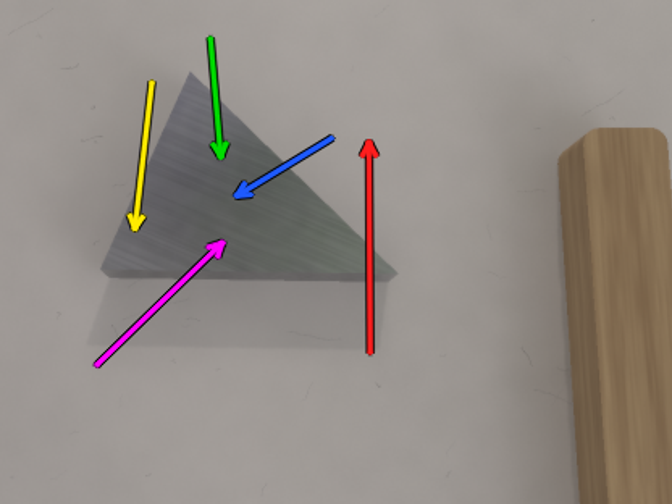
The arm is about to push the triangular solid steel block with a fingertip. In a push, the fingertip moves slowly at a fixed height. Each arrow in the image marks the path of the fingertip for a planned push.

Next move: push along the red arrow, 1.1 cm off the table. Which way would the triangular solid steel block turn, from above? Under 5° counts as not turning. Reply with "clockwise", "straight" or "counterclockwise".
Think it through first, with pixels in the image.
The push goes from [370, 352] to [369, 142].
In the image, it goes mostly up.
The center of mass is at [229, 209].
The push's line passes right of the center of mass.
Pushing up, right of the center of mass, turns it counterclockwise.
Answer: counterclockwise
